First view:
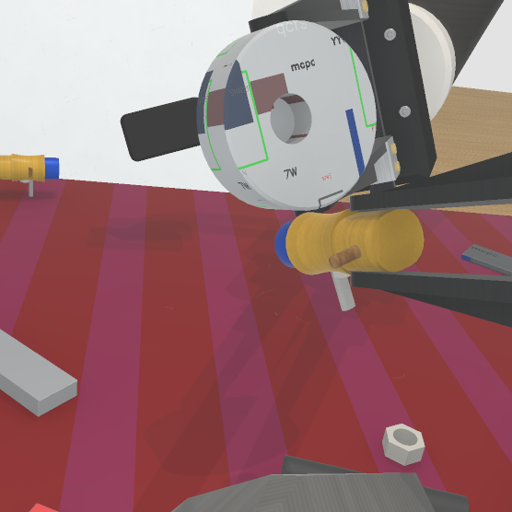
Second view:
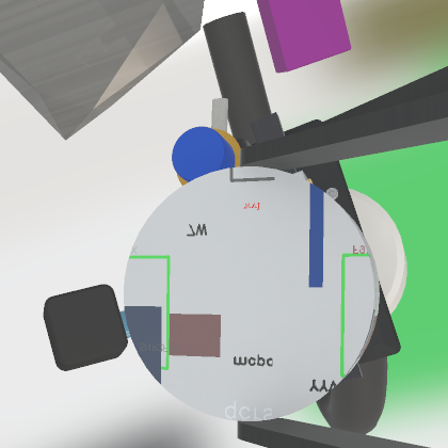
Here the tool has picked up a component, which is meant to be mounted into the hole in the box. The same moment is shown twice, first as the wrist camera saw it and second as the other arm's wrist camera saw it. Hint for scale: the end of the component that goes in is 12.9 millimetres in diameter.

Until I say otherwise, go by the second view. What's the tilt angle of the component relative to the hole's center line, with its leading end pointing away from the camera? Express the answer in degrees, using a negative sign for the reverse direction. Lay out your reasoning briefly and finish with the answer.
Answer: Leading end at [197, 153]
10 mm back along its center line: [210, 164]
If it were straight, that would be at [209, 160]
The difference has a component of 2.4 px nearer to the camera
At about 4.02 px/mm, that's 2.4 / 4.02 = 0.6 mm
Its back end leans asin(0.6 / 10) = 3° that way, so its leading end points further from the camera
Final answer: 3
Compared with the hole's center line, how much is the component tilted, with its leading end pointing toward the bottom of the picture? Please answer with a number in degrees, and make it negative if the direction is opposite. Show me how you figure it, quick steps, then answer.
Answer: Leading end at [197, 153]
10 mm back along its center line: [210, 164]
If it were straight, that would be at [209, 160]
The difference has a component of 3.2 px toward the bottom of the picture
At about 4.29 px/mm, that's 3.2 / 4.29 = 0.7 mm
Its back end leans asin(0.7 / 10) = 4° that way, so its leading end points toward the top of the picture
Final answer: -4
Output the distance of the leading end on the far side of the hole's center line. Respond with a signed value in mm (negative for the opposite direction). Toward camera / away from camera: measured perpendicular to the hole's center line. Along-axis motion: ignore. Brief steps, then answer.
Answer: The second view: leading end at [197, 153], hole at [235, 297]
The first view: leading end at [293, 244], hole at [291, 118]
Let g be the gap along the axis, d the offset away from the second view's camera, and s the offset downward in the second view
s ≈ -27.6 mm
In the second view it looks -8.2 mm out along the axis: 0.24 g - 0.91 d - 0.33 s = -8.2
In the first view it looks -3.9 mm out along the axis: 0.57 g - 0.74 d - 0.35 s = -3.9
Solving: g = 1.4 mm, d = 19.4 mm
Final answer: 19.4
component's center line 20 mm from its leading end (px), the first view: [340, 242]
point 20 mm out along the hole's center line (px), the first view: [338, 111]
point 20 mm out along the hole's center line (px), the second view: [254, 297]
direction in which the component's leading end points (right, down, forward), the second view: [-0.38, -0.08, -0.92]
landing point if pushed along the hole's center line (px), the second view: [196, 153]
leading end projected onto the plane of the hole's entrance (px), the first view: [292, 244]
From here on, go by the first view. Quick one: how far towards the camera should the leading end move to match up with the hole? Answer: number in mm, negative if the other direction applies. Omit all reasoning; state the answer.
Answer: 0.1
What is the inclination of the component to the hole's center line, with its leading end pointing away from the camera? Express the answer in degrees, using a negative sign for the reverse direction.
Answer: 0
